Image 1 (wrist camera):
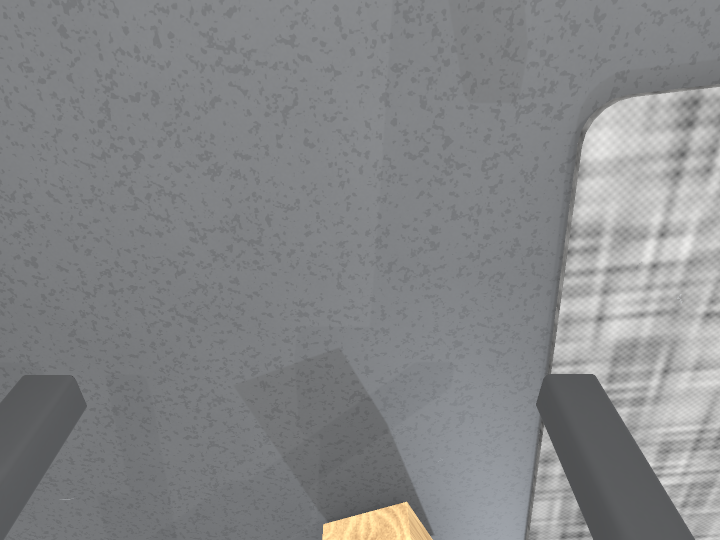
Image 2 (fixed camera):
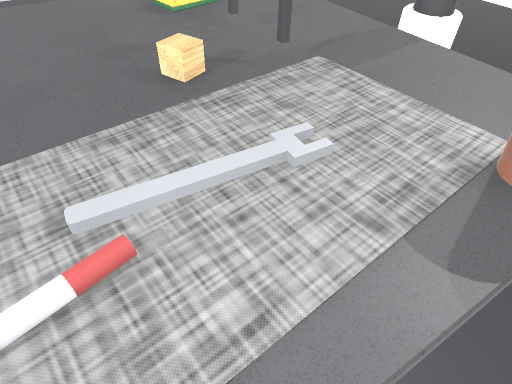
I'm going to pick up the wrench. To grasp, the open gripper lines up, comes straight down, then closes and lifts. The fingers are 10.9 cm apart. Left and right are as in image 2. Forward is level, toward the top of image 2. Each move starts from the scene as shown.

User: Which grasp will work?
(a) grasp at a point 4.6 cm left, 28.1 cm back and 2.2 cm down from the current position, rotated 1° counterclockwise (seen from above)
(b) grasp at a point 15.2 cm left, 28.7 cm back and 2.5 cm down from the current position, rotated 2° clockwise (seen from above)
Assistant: (a)

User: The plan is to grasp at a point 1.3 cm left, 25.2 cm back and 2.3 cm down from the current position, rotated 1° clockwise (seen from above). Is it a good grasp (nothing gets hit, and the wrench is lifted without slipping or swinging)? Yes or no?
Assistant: Yes

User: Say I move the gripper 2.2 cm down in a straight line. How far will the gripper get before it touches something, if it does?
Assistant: All the way

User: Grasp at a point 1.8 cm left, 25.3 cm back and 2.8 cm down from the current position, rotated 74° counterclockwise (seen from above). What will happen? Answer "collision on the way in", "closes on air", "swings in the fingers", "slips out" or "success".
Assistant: collision on the way in

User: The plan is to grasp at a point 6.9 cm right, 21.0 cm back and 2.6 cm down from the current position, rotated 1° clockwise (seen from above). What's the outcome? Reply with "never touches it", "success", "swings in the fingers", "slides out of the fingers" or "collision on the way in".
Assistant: never touches it

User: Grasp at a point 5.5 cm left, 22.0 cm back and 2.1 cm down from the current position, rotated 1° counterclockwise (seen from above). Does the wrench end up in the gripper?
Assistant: No.

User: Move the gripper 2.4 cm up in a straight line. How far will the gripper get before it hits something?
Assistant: All the way

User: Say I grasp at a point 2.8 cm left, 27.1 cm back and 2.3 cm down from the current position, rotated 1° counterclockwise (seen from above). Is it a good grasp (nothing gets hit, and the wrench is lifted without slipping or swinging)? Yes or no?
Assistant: Yes

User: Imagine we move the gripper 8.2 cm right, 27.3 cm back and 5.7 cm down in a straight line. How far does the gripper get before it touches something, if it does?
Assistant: About 15.0 cm

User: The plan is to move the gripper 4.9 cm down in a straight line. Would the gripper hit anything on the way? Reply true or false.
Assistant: true

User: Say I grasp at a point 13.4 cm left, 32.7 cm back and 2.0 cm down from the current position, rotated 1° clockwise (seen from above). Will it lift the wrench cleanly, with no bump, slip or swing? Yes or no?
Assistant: No
